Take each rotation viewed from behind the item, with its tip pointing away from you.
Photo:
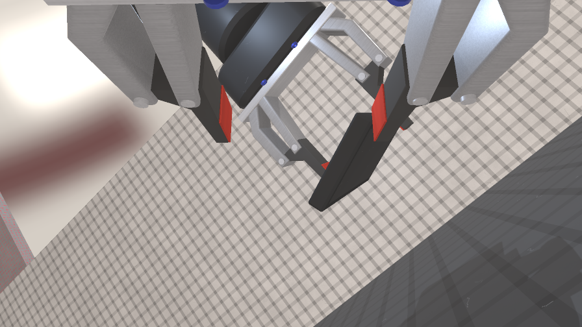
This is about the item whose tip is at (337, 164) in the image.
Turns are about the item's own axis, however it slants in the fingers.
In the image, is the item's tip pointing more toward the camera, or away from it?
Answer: toward
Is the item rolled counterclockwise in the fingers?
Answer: no
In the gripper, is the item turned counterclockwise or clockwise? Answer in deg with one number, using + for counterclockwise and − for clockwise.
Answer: -17
